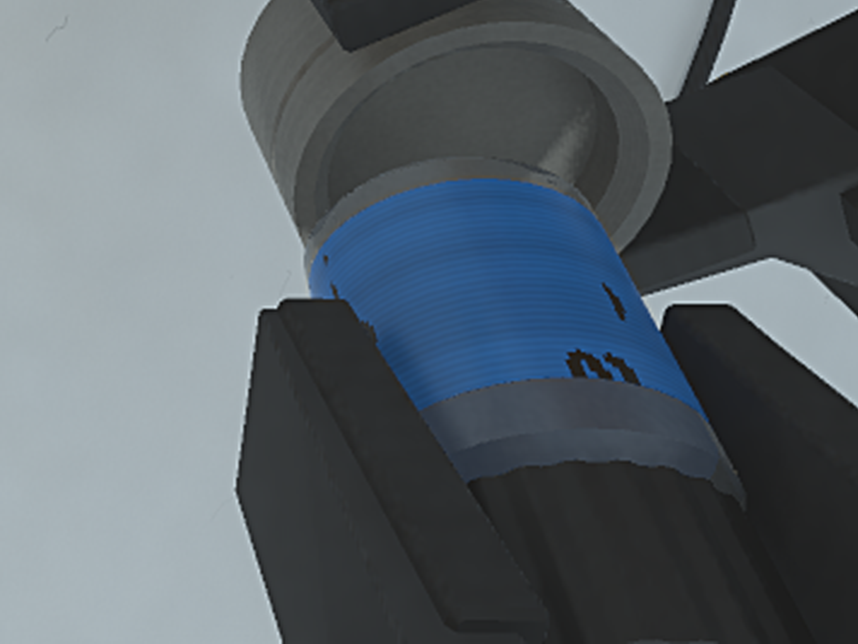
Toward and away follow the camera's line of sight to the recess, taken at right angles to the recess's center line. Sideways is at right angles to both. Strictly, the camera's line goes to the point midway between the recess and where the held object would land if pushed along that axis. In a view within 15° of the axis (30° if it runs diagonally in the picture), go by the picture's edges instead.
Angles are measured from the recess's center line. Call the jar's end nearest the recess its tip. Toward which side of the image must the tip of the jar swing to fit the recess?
Left
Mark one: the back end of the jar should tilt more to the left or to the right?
right
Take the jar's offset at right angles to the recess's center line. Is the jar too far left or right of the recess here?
left
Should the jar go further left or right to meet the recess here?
right
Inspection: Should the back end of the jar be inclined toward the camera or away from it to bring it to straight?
The back end should be inclined 7° toward the camera.
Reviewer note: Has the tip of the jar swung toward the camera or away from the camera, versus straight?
The tip has swung 7° toward the camera.
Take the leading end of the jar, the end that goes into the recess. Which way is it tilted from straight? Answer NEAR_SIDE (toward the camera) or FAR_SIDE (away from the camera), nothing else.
NEAR_SIDE
